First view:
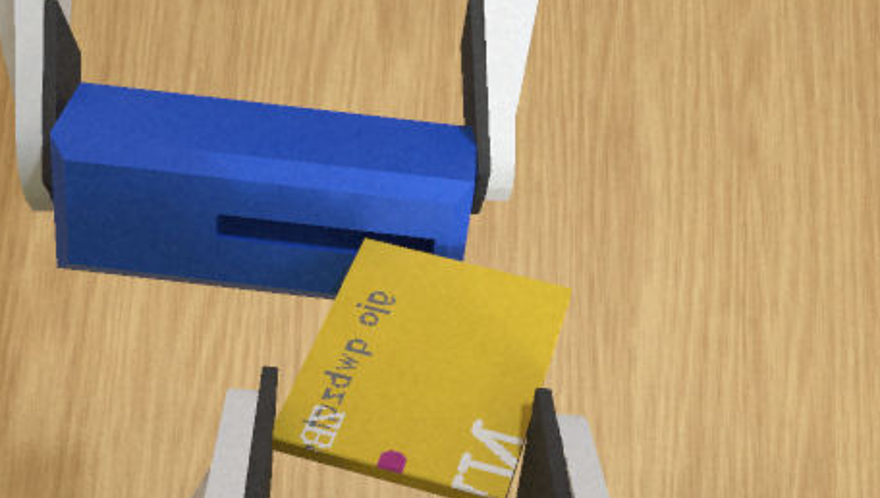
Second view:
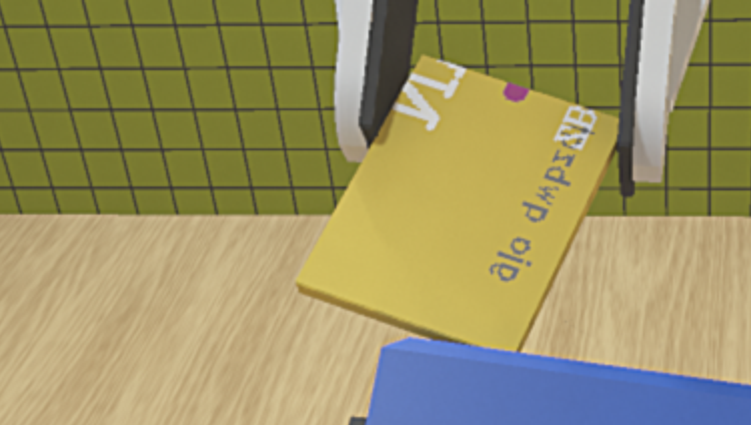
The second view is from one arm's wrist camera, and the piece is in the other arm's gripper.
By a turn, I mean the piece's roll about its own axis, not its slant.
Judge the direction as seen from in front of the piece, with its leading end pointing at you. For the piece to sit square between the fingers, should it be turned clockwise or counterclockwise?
Counterclockwise

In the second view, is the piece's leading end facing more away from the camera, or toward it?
Toward

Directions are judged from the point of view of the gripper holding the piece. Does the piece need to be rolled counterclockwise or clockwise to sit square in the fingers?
Clockwise

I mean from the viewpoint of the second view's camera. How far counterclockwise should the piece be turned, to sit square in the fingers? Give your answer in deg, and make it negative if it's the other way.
+2

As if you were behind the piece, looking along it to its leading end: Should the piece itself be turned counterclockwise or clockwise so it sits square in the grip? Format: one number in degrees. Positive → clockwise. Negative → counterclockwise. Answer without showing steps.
+2
